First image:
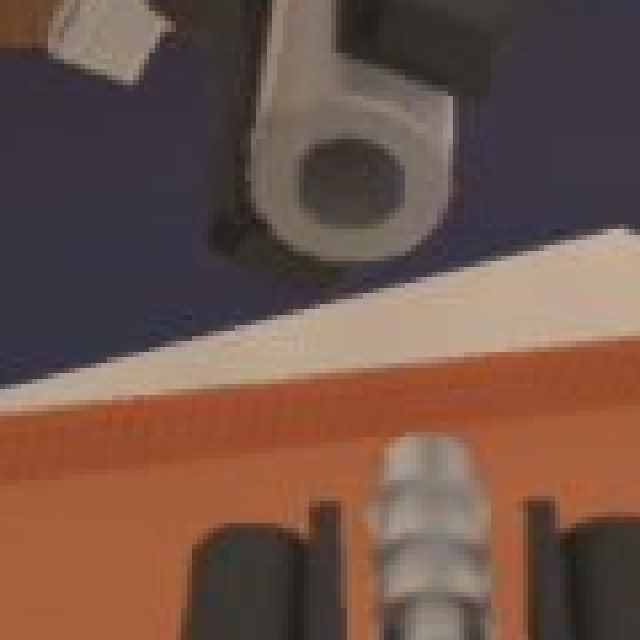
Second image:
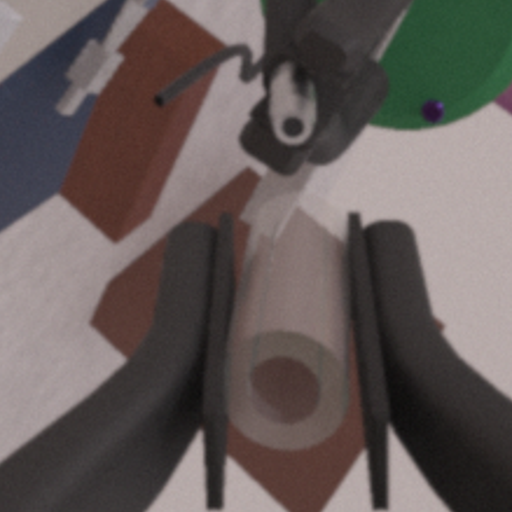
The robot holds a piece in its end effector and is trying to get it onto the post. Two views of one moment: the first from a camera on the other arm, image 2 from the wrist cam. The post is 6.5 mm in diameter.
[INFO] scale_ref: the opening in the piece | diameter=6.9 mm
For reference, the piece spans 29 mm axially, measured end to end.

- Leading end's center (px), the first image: [349, 184]
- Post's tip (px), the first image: [424, 465]
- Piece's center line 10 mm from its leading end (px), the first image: [357, 88]
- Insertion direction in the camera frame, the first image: [0.00, 0.53, -0.85]
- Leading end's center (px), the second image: [300, 238]
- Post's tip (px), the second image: [292, 127]
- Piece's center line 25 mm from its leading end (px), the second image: [286, 363]
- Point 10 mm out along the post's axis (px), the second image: [293, 164]
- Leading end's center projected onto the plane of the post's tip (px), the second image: [298, 157]
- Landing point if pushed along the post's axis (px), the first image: [354, 432]
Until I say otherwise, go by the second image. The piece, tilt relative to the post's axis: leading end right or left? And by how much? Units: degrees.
Right, 3.7°
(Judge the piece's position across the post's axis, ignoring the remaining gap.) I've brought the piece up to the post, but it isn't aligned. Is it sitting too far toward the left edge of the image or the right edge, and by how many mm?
The right edge, 0.7 mm
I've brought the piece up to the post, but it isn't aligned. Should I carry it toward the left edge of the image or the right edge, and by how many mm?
The left edge, 0.7 mm
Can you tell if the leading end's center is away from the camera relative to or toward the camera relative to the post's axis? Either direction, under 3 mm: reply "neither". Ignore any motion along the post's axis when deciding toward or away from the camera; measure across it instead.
Away
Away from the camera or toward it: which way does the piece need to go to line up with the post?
toward
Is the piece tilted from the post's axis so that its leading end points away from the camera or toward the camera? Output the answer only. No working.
Away
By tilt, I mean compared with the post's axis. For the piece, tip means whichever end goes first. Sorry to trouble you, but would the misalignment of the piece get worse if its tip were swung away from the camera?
Yes
